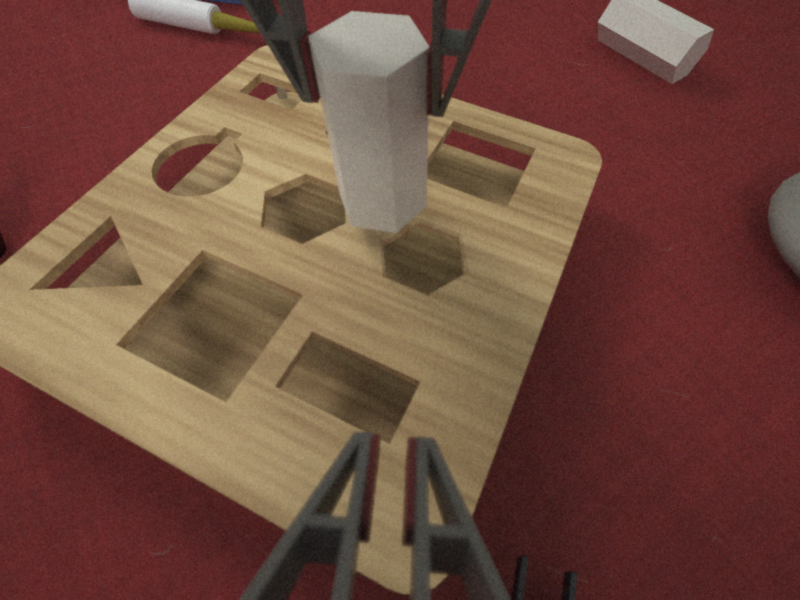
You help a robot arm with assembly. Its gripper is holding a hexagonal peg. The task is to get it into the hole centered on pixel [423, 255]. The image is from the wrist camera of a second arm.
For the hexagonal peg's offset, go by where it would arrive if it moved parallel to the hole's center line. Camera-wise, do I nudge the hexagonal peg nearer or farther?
nearer

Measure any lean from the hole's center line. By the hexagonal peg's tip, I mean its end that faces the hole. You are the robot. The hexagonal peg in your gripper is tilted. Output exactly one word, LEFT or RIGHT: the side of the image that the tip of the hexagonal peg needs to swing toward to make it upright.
LEFT

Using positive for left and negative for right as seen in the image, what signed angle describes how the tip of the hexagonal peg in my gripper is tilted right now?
-3°

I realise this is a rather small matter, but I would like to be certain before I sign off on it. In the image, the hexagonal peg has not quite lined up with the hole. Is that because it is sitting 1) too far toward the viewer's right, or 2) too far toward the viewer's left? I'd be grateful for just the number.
2

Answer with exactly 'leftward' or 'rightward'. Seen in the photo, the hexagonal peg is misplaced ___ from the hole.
leftward

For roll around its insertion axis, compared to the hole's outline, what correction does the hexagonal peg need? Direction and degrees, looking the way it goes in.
Clockwise 14°

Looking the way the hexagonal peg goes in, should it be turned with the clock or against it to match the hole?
With it

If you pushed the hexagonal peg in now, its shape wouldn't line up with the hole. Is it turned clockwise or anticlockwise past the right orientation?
It's turned anticlockwise past it.
